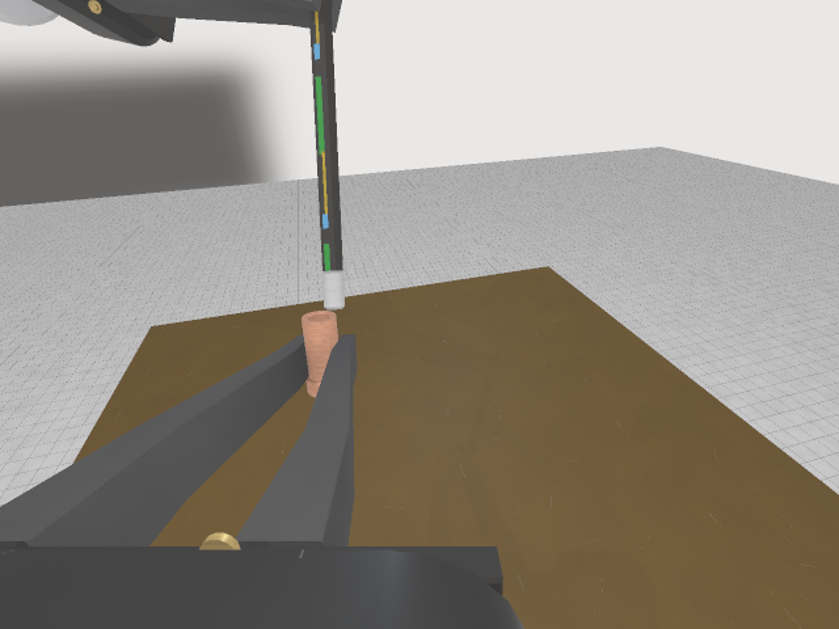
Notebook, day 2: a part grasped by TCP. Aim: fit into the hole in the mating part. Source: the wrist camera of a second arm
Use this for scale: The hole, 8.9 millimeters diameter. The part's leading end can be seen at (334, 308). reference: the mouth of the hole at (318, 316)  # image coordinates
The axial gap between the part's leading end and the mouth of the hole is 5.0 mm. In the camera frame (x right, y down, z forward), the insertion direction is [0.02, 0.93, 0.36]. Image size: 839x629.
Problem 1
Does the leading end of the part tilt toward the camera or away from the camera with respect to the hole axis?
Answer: Toward

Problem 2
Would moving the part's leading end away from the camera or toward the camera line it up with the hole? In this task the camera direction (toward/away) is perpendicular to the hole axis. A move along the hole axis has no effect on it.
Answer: Away

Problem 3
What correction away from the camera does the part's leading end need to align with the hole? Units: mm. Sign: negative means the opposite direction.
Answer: 7

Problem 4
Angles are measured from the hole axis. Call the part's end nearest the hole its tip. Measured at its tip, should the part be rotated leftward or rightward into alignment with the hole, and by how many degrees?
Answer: Rightward, 3°

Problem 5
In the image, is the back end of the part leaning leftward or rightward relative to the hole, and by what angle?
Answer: Rightward, 3°
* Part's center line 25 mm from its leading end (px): (331, 244)
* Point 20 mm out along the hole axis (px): (313, 268)
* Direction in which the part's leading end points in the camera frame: [0.02, 0.99, 0.12]
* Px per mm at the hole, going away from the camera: 0.8
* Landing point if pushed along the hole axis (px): (335, 320)
